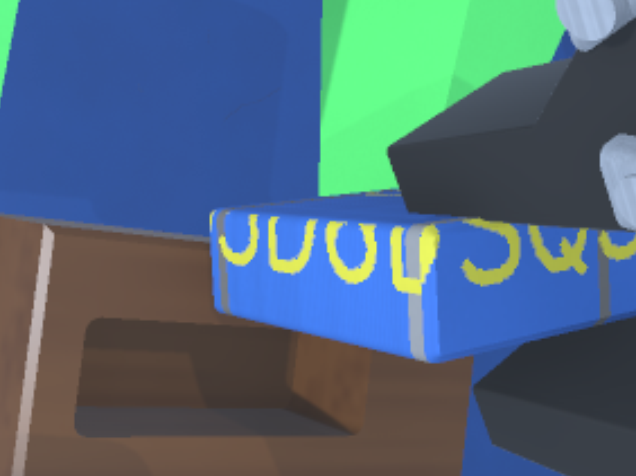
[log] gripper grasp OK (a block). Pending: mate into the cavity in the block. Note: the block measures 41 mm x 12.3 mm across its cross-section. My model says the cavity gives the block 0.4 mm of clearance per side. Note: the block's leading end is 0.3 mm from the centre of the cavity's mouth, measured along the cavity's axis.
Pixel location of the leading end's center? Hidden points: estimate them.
(342, 241)
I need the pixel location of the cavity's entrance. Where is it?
(236, 381)
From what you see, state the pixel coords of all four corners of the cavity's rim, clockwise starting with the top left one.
(87, 316), (373, 334), (362, 435), (71, 437)
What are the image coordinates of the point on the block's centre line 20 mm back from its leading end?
(461, 255)
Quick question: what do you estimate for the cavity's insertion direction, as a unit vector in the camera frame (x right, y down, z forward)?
[-0.51, -0.02, 0.86]
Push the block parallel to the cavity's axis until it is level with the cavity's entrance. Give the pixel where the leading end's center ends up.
(340, 241)
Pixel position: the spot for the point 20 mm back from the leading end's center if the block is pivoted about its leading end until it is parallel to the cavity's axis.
(460, 257)
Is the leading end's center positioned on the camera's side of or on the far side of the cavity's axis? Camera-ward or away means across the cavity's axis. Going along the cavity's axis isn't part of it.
far side
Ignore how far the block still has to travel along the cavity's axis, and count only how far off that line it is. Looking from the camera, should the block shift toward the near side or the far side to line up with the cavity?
Near side
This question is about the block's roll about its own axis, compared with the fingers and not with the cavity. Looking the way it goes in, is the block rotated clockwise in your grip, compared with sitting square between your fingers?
Yes
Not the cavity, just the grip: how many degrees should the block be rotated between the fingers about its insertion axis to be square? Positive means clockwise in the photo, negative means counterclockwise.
-22°
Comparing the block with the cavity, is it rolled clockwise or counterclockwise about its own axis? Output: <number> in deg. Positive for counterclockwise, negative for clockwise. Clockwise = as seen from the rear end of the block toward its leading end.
12
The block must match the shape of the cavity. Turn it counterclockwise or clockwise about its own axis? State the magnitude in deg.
clockwise, 12°
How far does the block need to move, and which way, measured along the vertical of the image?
19.6 mm toward the bottom
